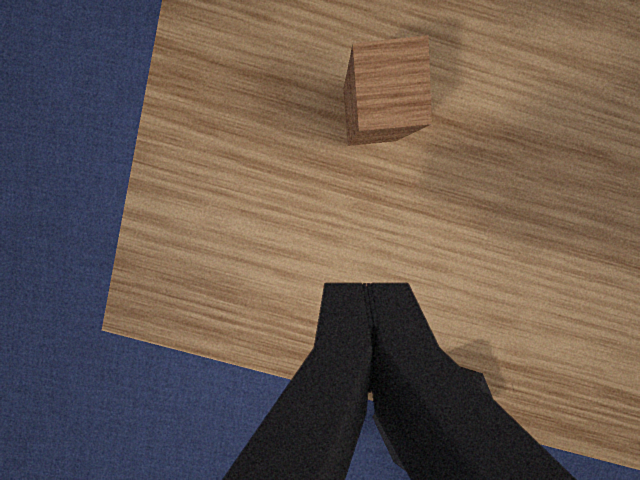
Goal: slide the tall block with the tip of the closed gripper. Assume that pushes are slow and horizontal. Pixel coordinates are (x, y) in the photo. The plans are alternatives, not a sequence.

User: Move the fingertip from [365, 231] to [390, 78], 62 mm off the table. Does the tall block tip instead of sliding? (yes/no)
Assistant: yes

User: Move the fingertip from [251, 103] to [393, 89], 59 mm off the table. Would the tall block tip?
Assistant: Yes.
